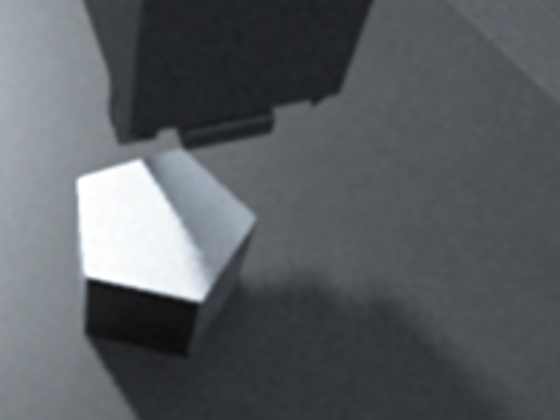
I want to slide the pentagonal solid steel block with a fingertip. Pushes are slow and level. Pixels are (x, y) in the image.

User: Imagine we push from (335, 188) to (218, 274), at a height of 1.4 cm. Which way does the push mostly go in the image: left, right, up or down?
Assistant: left

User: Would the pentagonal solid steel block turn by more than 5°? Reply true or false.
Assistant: true
